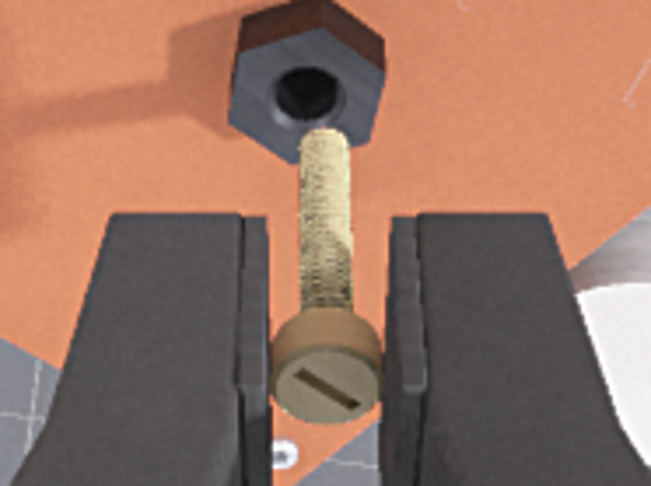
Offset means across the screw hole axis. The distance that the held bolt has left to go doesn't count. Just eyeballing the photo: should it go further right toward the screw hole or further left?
It should go further left.
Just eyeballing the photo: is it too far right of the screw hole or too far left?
It's too far right.
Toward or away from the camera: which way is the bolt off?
Away from the camera
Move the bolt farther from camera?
No
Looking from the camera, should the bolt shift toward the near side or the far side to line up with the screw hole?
Near side
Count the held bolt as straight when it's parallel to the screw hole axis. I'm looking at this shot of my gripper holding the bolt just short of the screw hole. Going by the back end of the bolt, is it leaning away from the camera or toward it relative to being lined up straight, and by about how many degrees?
Toward the camera, 2°
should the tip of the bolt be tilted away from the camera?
no
